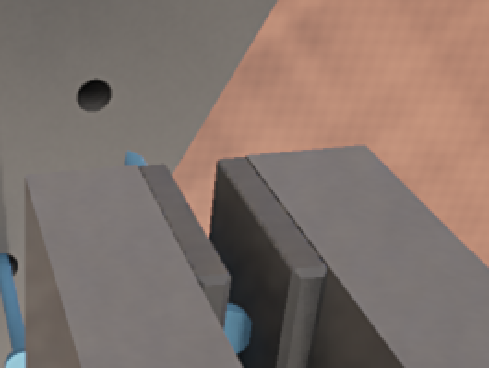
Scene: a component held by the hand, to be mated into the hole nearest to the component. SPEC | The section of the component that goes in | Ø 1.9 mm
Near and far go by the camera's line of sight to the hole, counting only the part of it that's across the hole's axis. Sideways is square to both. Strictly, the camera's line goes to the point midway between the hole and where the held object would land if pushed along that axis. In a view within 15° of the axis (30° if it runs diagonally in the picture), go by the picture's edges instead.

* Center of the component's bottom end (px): (128, 151)
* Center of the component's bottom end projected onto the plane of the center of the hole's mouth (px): (99, 95)
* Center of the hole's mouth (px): (94, 95)
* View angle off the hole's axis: 23°
